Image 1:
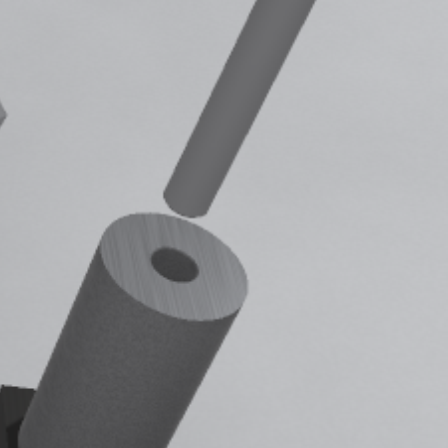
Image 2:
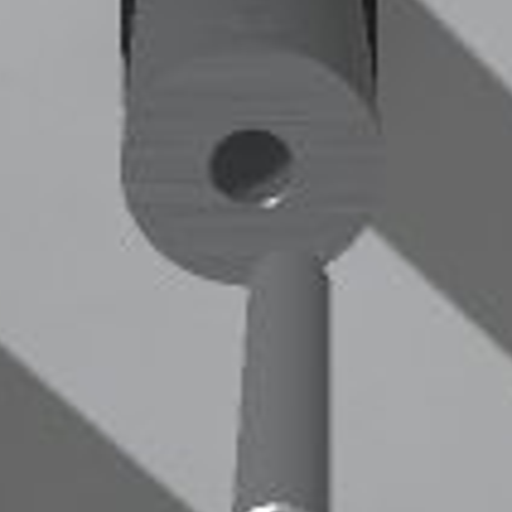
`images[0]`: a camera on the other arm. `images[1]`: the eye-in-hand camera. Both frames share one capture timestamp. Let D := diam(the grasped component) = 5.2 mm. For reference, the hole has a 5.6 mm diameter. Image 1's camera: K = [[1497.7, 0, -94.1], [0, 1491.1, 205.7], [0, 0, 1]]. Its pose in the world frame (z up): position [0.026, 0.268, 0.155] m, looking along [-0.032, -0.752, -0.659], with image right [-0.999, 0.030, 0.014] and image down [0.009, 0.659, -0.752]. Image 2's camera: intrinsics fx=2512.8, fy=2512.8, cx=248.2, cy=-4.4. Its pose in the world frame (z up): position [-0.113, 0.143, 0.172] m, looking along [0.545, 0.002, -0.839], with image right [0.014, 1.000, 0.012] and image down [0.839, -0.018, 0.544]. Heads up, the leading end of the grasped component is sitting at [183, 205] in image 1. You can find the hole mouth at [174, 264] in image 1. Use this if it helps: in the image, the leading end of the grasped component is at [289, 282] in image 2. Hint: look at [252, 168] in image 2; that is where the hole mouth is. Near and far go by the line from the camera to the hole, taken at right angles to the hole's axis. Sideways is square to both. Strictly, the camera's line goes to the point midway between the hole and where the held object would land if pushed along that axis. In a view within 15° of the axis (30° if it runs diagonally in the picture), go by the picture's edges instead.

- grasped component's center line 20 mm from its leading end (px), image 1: [257, 57]
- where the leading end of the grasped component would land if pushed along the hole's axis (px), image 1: [151, 274]
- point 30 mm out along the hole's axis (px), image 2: [257, 391]
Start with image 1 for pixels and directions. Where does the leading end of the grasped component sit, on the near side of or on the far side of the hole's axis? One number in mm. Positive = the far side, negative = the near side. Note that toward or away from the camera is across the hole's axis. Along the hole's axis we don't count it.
-3.4
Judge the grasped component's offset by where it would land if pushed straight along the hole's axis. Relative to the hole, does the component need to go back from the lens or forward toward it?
Back from the lens, 3.4 mm.
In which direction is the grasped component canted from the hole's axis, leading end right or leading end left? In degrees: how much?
left, 1 deg
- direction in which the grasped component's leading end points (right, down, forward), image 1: [-0.26, 0.76, 0.60]
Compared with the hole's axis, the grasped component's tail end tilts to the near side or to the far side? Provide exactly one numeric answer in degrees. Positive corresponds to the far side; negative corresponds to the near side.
3
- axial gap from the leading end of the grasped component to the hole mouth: 10.7 mm
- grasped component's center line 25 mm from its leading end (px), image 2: [282, 477]
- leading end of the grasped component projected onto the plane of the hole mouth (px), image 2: [285, 210]
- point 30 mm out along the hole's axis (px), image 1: [273, 58]
